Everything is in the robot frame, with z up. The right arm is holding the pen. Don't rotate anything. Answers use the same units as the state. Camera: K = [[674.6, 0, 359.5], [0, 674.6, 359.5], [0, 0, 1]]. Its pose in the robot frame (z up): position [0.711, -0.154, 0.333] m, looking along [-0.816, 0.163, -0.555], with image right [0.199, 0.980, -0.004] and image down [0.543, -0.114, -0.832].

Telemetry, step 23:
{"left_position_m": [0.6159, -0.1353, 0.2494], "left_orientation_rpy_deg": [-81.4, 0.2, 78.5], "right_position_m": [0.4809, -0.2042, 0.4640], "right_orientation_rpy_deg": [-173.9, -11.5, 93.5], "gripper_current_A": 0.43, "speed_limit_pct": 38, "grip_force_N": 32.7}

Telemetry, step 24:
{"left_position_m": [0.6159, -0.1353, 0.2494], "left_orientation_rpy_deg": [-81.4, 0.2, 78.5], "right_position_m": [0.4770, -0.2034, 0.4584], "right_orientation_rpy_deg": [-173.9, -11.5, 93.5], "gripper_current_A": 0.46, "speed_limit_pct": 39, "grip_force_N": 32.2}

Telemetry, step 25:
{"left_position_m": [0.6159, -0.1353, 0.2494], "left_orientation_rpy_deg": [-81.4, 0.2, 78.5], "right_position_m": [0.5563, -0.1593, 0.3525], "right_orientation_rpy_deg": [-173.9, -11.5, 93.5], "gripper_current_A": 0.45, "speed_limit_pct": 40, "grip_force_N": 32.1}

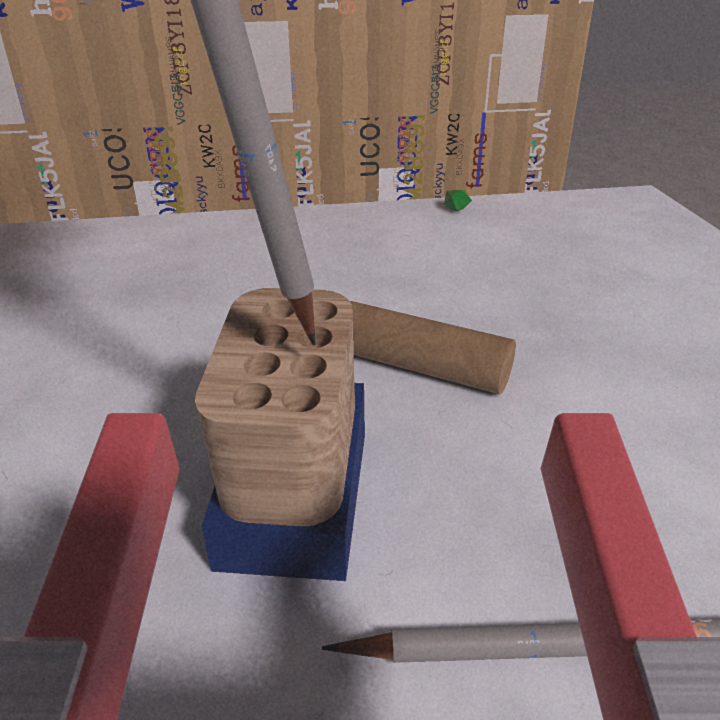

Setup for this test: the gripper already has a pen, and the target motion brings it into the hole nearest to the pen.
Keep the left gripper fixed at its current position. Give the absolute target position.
[0.6159, -0.1353, 0.2494]
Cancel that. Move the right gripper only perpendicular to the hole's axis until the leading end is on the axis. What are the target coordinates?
[0.5551, -0.1614, 0.3526]
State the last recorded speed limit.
40%
